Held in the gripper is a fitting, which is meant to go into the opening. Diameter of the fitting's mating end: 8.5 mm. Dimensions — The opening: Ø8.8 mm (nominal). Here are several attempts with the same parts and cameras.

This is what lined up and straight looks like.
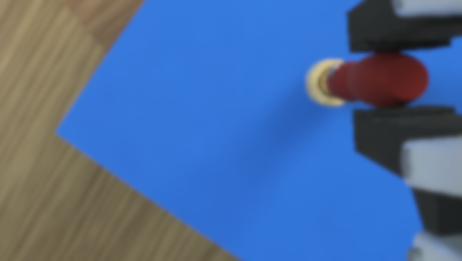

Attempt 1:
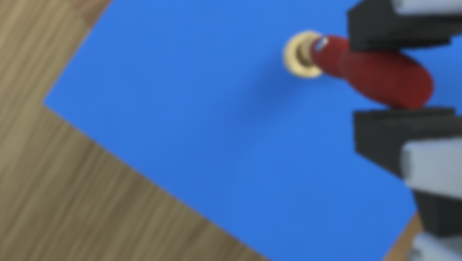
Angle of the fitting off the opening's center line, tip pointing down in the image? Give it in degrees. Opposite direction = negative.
-9
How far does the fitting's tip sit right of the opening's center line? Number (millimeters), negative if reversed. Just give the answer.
-0.2
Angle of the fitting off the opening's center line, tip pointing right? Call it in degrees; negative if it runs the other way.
-6
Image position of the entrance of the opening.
[309, 54]
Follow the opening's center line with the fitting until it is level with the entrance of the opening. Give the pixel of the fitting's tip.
[308, 49]
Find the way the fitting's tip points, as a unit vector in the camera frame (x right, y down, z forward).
[-0.31, -0.20, 0.93]

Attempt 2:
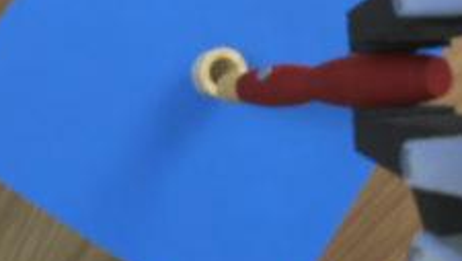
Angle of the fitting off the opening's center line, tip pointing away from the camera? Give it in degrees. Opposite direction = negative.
-16
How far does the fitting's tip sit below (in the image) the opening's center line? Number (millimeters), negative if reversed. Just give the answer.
4.6
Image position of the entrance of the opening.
[224, 73]
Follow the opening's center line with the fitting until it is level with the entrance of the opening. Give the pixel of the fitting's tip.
[224, 89]
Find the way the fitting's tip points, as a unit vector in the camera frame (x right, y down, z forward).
[-0.69, -0.01, 0.73]

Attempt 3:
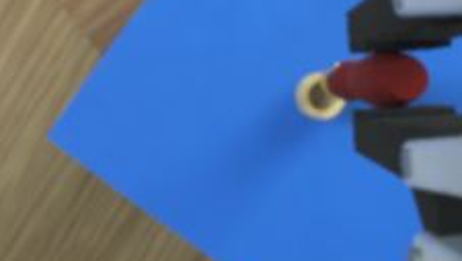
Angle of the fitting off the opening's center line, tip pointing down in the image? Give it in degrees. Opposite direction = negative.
0
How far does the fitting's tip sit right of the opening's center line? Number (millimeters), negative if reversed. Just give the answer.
2.9
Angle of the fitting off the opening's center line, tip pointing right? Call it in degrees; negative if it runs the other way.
0
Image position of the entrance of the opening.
[323, 96]
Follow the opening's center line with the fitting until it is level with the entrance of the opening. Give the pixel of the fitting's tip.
[332, 81]
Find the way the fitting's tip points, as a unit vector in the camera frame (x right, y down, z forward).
[-0.22, -0.05, 0.97]

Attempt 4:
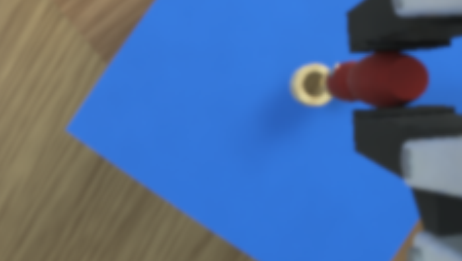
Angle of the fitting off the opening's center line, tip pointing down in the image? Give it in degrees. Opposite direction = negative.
-1
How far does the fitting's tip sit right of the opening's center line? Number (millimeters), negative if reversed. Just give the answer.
0.0
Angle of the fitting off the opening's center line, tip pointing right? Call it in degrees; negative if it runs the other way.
2
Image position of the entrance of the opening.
[315, 85]
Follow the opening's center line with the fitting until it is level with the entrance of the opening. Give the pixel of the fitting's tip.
[315, 84]
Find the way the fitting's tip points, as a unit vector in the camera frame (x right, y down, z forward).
[-0.22, -0.05, 0.97]

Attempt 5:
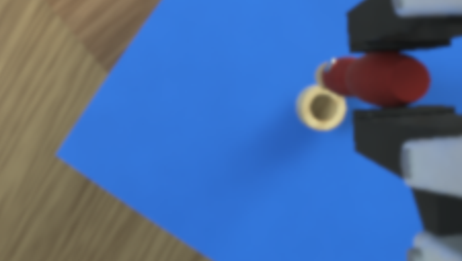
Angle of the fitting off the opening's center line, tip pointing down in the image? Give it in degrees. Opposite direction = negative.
0
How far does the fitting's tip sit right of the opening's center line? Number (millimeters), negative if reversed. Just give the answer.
-0.6
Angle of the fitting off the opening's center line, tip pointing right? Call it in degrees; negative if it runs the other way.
0
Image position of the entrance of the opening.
[323, 108]
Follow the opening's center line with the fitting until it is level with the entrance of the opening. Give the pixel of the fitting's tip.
[321, 75]
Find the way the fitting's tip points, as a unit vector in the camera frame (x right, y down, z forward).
[-0.25, -0.07, 0.97]

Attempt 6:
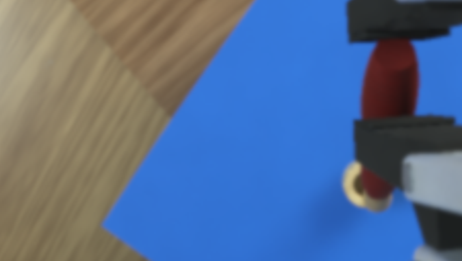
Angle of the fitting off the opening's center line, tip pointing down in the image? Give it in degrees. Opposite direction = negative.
31
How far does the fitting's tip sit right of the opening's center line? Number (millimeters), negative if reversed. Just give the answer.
1.8
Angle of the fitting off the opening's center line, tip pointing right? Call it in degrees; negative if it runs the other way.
3
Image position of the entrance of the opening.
[367, 185]
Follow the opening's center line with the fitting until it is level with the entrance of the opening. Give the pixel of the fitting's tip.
[373, 195]
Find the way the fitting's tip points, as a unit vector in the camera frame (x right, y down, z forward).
[-0.02, 0.47, 0.88]

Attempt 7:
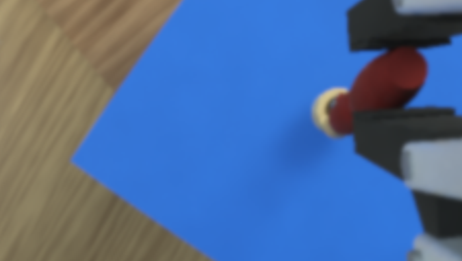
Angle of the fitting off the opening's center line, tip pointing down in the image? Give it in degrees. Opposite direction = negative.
6
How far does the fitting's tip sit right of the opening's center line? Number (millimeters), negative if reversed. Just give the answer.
-2.5
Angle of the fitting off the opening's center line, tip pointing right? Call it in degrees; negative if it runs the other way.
0
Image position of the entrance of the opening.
[339, 110]
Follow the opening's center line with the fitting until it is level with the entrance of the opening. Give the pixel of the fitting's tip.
[331, 126]
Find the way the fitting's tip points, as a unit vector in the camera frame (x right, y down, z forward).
[-0.21, 0.15, 0.97]
